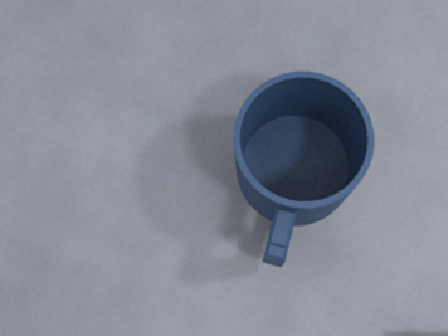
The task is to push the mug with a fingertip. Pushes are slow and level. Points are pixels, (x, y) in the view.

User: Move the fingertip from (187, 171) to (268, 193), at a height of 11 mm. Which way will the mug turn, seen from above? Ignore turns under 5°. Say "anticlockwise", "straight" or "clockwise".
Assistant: anticlockwise
